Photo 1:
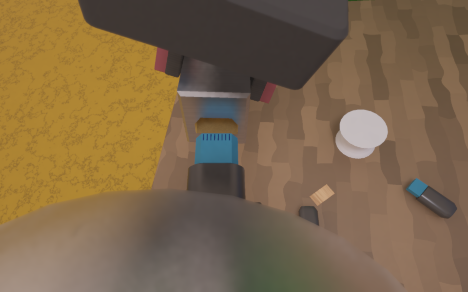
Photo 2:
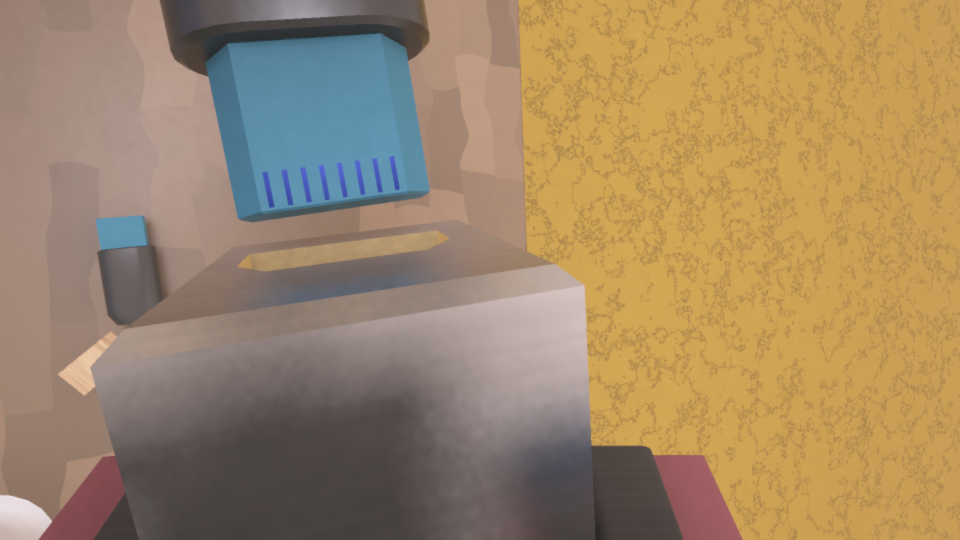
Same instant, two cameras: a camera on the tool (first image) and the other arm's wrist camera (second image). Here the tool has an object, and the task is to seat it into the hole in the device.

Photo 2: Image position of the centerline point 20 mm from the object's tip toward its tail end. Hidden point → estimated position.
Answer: (304, 24)

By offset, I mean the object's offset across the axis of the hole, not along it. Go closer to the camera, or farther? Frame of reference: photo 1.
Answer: Closer.

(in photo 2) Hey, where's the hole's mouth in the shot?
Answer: (348, 249)

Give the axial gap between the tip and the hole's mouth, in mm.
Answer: 4.2 mm

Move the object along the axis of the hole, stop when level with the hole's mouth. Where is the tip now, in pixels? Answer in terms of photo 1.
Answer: (217, 132)

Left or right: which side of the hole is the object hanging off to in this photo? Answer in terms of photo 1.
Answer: right

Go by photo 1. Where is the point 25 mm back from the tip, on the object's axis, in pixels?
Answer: (216, 186)

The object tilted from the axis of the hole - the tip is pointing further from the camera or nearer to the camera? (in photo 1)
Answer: Nearer

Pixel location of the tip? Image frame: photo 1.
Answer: (217, 138)

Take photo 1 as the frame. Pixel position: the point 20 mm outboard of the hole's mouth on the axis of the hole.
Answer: (213, 160)

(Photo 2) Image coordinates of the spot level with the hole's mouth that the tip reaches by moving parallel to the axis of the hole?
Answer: (344, 243)

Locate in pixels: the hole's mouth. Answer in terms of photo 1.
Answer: (216, 126)

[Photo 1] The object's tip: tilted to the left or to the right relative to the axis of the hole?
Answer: Left

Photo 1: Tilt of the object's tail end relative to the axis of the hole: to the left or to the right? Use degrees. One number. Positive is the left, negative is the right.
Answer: -3

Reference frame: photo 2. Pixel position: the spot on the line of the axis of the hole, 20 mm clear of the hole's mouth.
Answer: (317, 47)

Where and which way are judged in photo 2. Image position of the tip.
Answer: (338, 206)

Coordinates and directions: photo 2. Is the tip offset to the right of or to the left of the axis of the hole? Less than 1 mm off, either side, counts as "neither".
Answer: neither

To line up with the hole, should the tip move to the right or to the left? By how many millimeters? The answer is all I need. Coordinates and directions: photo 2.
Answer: Right, 0.3 mm
